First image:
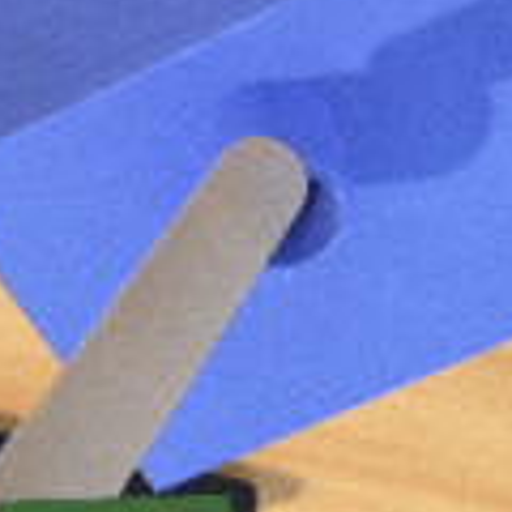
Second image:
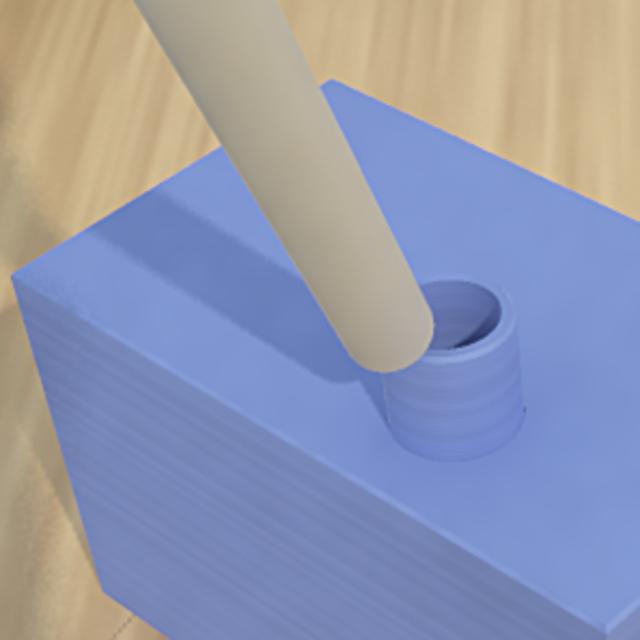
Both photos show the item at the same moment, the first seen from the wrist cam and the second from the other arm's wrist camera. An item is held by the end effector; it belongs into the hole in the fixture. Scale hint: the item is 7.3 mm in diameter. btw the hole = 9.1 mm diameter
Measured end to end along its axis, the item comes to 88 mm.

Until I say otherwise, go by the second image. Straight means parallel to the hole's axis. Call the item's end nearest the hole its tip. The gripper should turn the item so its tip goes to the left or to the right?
So the tip goes to the left.
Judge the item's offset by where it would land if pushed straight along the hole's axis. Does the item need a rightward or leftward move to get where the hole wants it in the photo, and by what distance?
Rightward, 5 mm
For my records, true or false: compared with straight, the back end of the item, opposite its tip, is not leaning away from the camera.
True
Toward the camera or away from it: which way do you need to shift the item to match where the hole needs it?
Away
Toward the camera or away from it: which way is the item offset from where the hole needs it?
Toward
